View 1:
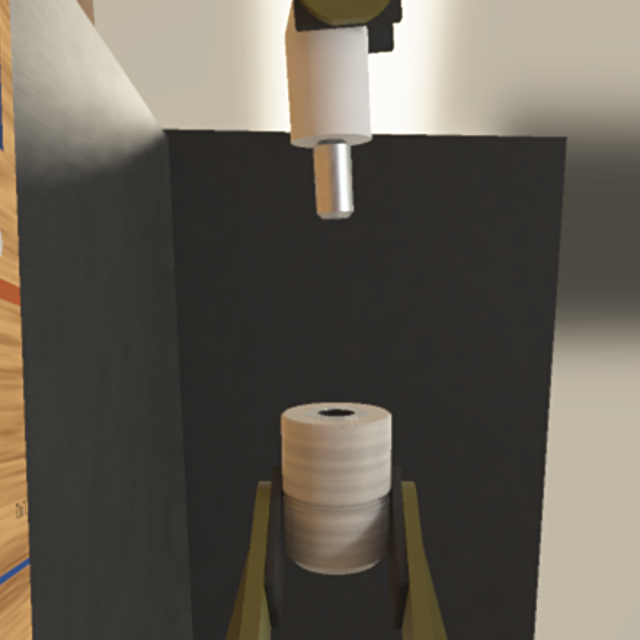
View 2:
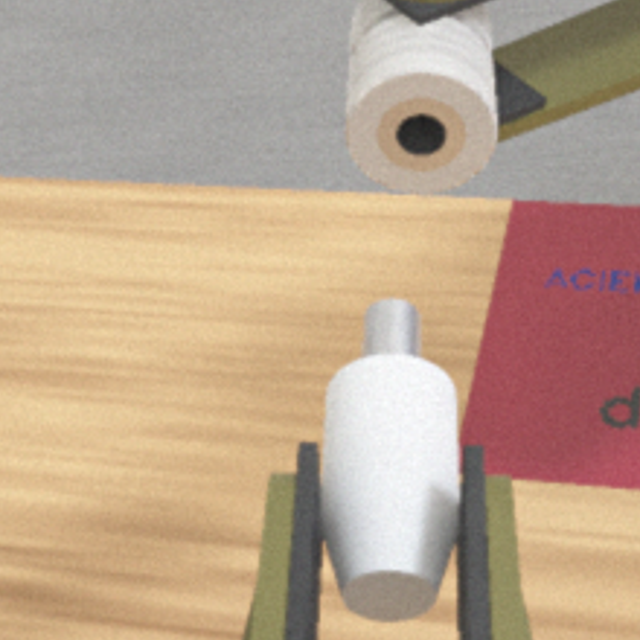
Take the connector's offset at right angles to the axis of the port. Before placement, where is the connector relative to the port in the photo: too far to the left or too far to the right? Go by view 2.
It's too far to the left.

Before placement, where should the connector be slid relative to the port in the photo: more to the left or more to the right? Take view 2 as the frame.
It should be slid more to the right.

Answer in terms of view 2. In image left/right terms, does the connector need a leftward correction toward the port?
No

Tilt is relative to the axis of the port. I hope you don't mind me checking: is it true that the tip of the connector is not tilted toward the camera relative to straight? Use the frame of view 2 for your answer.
No

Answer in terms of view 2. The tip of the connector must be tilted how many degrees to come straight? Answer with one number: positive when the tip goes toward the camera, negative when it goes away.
-3°

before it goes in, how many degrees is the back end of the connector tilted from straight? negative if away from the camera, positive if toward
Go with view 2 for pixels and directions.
-3°
